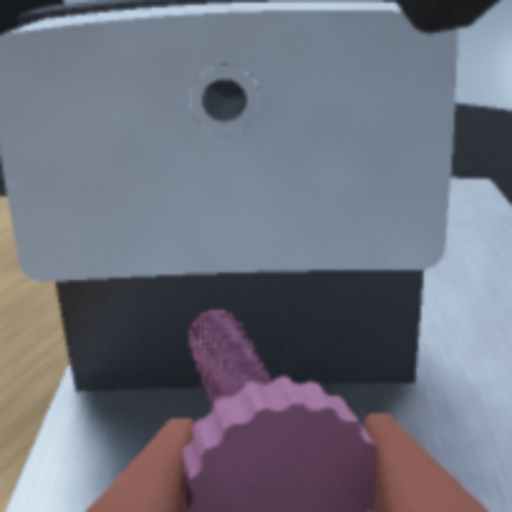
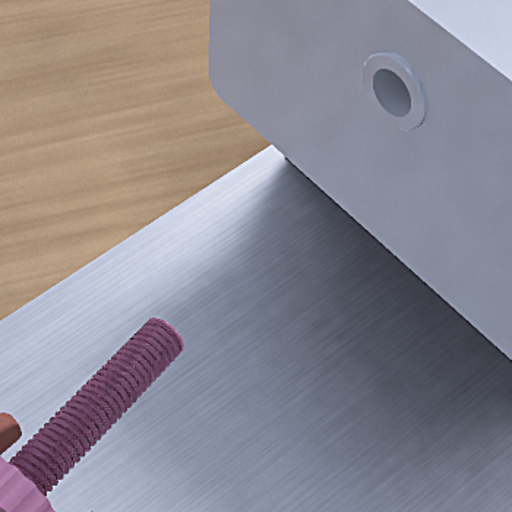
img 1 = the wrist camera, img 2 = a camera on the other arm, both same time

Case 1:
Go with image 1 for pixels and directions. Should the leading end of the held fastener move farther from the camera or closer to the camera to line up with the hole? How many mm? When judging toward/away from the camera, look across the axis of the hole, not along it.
30.6 mm closer
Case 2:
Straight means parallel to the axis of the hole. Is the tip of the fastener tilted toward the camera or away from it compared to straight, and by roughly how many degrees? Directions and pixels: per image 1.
Away from the camera, 9°
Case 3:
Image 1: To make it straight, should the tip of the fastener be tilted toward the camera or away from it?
The tip should be tilted 9° toward the camera.
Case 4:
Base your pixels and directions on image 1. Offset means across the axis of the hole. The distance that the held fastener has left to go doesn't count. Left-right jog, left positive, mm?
6.7 mm
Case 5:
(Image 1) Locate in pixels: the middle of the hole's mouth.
[224, 100]
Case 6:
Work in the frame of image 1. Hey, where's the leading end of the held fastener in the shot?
[215, 334]
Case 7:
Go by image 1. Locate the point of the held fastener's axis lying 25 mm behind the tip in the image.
[241, 392]
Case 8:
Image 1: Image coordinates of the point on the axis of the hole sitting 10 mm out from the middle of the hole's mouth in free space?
[221, 108]
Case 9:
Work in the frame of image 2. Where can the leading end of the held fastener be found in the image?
[166, 334]
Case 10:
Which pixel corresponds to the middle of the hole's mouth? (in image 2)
[391, 93]
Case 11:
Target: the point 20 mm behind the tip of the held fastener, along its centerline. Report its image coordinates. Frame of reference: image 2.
[105, 398]
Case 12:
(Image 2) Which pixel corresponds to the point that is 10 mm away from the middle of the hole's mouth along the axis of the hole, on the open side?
[355, 117]
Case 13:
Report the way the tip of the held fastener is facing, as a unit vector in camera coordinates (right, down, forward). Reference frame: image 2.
[0.58, -0.65, 0.48]
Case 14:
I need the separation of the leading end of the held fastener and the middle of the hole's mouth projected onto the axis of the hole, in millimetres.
58.6
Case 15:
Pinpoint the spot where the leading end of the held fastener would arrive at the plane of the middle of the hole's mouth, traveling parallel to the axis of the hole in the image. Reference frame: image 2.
[366, 191]
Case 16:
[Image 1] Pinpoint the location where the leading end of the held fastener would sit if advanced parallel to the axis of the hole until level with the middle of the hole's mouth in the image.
[229, 223]
